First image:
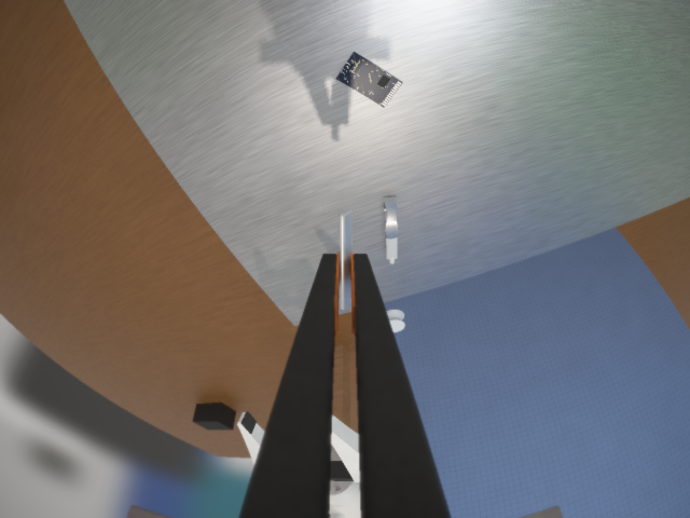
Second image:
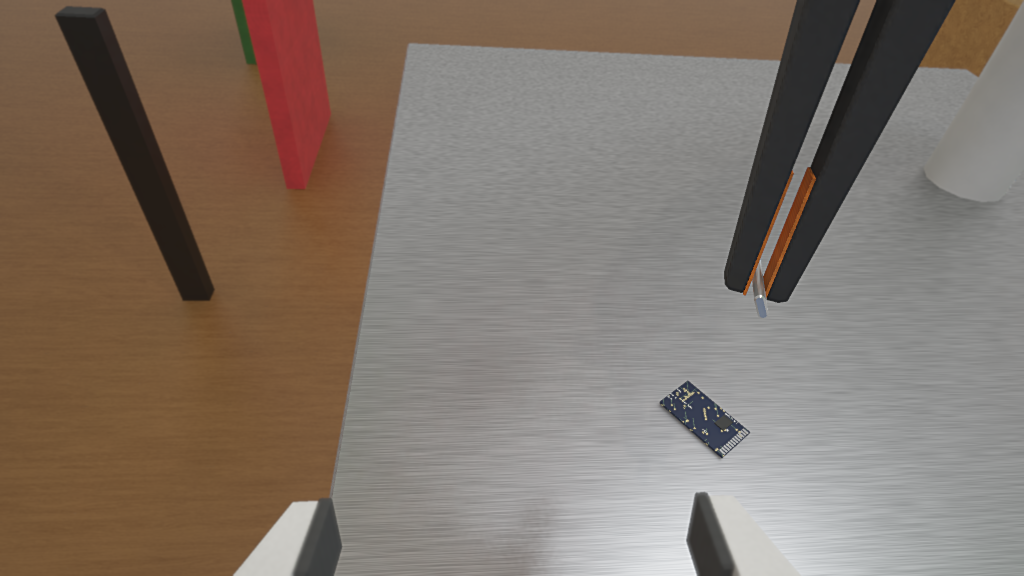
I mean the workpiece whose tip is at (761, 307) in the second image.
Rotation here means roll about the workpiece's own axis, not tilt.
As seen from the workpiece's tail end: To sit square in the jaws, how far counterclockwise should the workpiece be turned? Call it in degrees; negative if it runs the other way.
30.0

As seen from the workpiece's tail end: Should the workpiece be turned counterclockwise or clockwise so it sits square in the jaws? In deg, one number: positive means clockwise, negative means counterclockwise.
-30.0

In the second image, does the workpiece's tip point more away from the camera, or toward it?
Toward

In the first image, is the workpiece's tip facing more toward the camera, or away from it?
Away

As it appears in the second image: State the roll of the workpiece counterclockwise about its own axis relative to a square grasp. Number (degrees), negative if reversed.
30.0
